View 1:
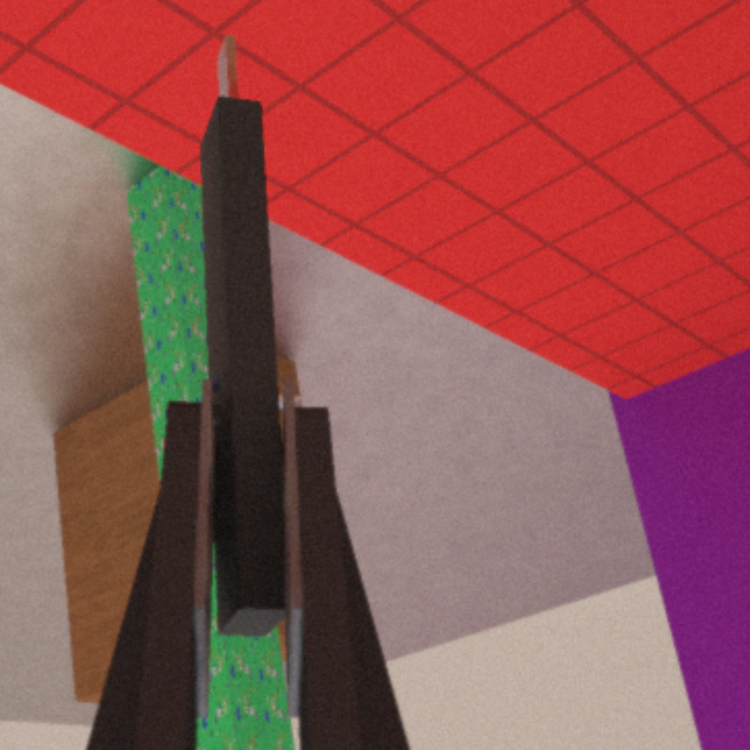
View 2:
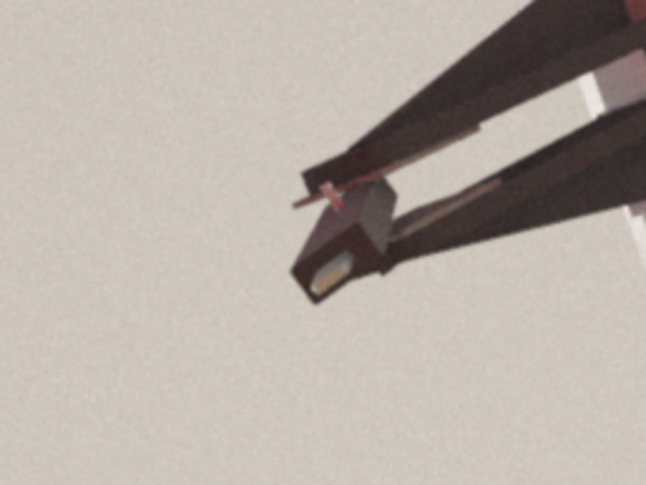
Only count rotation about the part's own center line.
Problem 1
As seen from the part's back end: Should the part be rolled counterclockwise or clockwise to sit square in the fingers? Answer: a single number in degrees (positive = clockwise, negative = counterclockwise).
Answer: -14
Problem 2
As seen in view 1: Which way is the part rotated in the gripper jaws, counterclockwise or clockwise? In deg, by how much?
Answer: clockwise, 14 deg
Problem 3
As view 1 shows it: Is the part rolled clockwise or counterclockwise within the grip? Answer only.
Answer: clockwise
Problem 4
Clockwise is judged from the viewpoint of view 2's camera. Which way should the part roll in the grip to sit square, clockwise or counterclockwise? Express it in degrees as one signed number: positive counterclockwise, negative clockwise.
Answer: -14
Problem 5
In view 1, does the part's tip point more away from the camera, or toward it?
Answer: away
